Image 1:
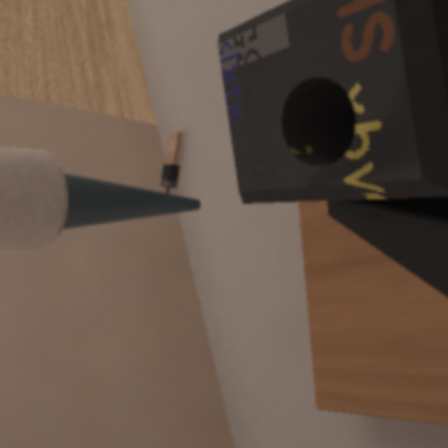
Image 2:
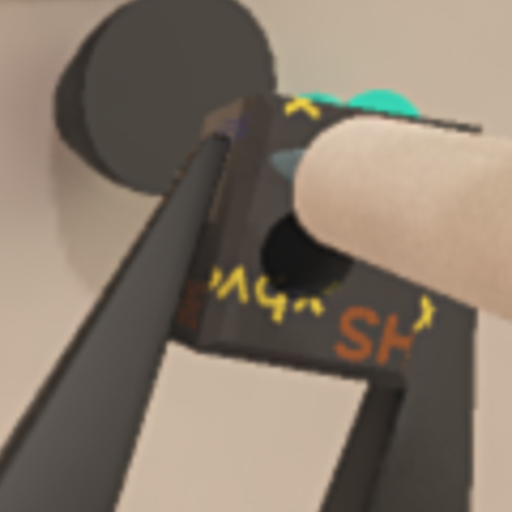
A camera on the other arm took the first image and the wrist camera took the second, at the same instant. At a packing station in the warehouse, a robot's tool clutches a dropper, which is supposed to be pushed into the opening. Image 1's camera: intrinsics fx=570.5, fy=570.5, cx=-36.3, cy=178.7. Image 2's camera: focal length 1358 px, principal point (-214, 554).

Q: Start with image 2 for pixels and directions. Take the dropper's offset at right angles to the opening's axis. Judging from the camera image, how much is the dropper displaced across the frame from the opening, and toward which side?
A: 7.1 mm toward the left
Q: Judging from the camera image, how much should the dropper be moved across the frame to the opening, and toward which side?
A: 7.1 mm toward the right
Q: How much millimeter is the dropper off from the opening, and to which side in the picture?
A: 7.1 mm to the left
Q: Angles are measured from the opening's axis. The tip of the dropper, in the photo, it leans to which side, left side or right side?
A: left
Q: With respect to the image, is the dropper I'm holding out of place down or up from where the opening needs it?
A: up
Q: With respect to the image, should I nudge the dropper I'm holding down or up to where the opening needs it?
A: down
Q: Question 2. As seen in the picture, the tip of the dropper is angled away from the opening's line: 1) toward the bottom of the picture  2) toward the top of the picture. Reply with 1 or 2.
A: 2
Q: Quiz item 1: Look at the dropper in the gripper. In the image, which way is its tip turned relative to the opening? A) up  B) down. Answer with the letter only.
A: A
